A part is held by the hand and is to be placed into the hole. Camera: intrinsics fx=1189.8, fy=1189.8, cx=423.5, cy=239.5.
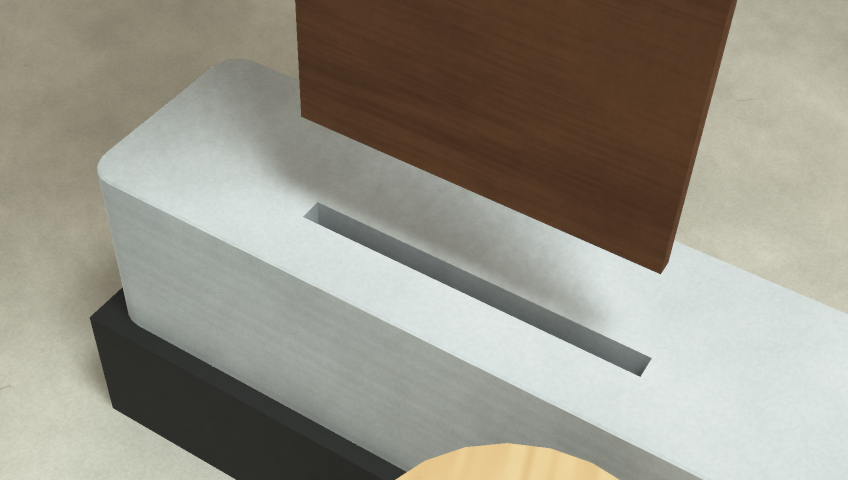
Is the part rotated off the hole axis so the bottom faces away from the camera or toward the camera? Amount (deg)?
0°
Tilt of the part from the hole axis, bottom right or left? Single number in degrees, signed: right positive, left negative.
0
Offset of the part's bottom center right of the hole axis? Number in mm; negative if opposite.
-0.5
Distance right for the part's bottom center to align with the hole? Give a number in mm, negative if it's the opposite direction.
0.5
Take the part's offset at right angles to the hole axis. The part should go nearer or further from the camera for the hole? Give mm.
Further, 0.7 mm.
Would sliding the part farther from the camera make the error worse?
No
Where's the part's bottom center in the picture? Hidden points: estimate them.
(474, 186)
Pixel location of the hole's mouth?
(468, 283)
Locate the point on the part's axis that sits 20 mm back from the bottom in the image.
(483, 88)
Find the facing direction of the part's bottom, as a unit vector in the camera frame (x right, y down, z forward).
[-0.03, 0.70, 0.71]
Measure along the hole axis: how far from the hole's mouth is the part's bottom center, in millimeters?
24.1 mm
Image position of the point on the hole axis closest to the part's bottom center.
(477, 183)
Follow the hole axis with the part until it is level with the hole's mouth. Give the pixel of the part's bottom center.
(465, 286)
